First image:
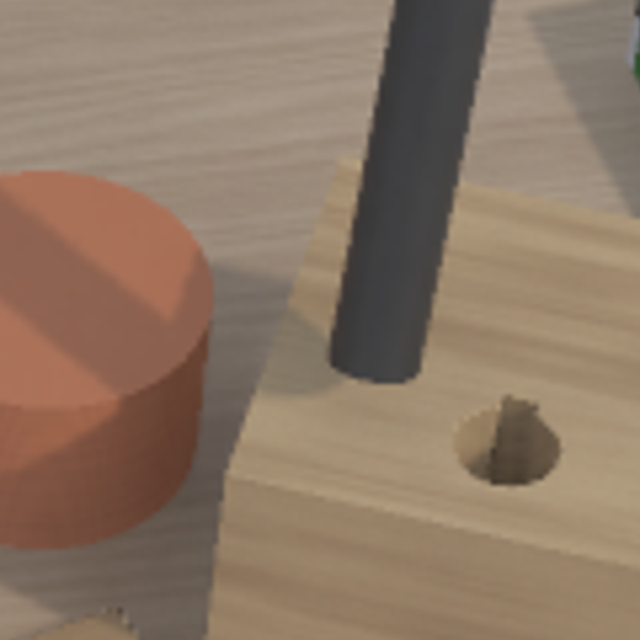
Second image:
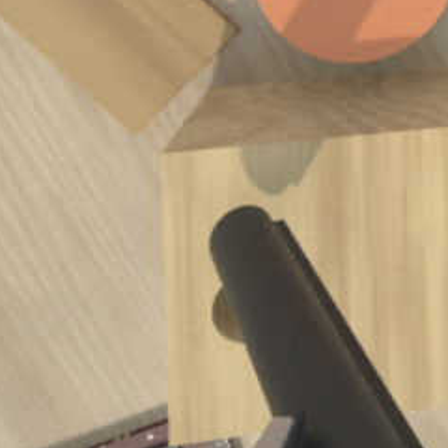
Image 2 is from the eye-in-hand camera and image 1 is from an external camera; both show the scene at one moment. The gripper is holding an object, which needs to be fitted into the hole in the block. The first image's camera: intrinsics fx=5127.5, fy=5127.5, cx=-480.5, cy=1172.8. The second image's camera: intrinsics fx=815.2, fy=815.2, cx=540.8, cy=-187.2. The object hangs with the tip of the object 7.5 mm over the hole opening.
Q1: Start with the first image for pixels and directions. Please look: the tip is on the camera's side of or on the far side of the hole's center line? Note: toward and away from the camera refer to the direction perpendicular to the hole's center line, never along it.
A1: far side

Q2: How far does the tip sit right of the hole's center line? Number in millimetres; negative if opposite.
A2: -16.5

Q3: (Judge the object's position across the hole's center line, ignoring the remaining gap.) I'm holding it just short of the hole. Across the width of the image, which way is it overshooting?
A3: To the left.

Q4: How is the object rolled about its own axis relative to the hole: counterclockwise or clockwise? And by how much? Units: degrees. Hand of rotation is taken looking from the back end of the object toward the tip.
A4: 2 degrees clockwise

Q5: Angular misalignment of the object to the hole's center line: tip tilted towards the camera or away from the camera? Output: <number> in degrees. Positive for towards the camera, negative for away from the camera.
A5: +21

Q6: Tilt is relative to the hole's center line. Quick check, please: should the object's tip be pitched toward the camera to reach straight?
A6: No

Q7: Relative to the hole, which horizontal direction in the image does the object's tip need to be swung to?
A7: Right

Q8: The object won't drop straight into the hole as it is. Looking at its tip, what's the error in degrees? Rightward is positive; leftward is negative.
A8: -2°
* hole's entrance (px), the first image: [506, 446]
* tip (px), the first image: [373, 363]
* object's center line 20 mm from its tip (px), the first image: [405, 202]
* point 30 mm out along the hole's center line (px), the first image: [540, 258]
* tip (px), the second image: [241, 237]
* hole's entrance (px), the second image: [247, 308]
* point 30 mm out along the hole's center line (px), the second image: [208, 429]
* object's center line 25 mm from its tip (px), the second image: [275, 308]
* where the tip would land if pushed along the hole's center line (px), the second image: [249, 216]
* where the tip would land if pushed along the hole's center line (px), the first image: [366, 409]
